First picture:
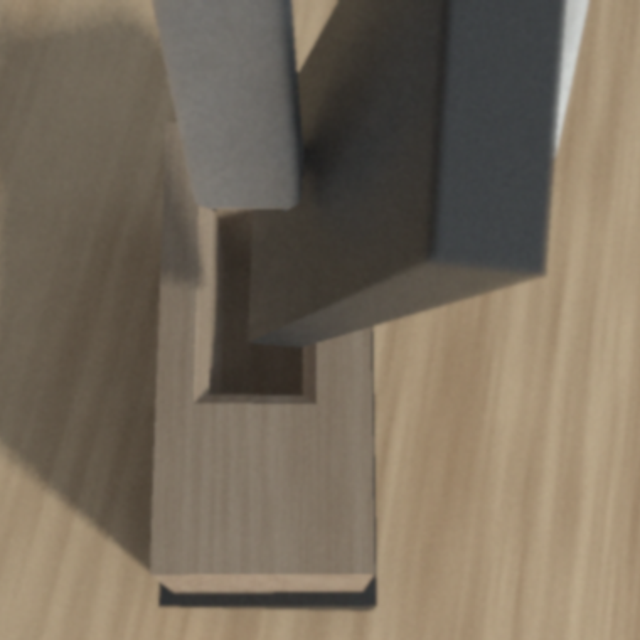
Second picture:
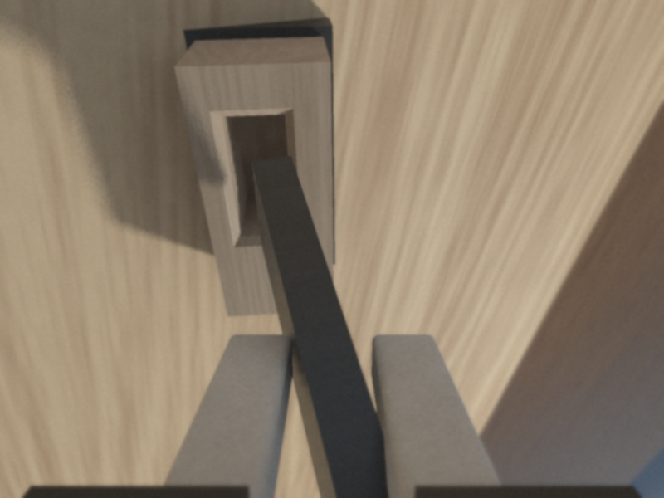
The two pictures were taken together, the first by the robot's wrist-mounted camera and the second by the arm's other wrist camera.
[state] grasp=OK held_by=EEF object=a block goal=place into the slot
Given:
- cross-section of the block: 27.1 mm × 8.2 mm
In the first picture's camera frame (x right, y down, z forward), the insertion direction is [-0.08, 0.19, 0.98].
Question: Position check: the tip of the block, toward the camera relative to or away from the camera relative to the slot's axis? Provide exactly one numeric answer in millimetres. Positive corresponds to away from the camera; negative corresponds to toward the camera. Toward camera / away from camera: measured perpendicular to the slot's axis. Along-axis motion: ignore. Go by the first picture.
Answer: 0.7
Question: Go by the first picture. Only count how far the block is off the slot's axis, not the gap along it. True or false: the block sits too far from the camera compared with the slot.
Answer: True
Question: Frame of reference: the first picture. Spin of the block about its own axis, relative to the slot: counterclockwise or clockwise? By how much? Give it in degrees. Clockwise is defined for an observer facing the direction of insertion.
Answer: 1° clockwise
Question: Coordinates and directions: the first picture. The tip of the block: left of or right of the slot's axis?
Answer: Right
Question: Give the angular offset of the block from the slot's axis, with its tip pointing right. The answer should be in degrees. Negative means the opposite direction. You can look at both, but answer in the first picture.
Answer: -10
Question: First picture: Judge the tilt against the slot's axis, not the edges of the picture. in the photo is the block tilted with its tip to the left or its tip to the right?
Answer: left
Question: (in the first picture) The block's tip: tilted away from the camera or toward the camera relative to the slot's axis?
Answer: Away
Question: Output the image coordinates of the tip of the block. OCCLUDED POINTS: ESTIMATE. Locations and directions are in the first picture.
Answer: (279, 250)
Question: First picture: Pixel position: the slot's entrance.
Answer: (256, 288)
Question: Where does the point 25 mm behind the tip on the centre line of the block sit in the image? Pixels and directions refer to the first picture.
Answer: (316, 216)
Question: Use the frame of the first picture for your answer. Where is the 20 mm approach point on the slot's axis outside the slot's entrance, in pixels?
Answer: (249, 224)
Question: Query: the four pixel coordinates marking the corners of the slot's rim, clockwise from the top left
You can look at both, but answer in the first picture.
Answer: (211, 188), (303, 191), (303, 391), (207, 390)
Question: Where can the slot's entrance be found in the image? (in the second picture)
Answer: (260, 184)
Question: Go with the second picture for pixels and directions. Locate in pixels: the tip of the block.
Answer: (274, 202)
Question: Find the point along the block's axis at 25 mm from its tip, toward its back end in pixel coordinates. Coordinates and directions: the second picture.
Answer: (299, 294)
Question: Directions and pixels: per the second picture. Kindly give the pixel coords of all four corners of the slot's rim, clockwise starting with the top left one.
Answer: (220, 119), (284, 117), (294, 238), (240, 240)
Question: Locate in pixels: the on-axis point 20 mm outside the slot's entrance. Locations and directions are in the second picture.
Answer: (255, 228)
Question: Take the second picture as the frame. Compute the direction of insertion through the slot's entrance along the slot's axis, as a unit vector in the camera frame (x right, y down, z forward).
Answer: [-0.08, -0.59, 0.80]
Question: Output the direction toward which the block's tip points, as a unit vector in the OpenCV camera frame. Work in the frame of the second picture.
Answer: [-0.27, -0.78, 0.57]
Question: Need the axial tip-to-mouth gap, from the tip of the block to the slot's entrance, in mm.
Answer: 11.0
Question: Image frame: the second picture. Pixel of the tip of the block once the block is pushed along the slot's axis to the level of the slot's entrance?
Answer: (275, 180)
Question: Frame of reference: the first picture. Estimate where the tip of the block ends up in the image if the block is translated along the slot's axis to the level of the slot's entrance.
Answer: (280, 283)
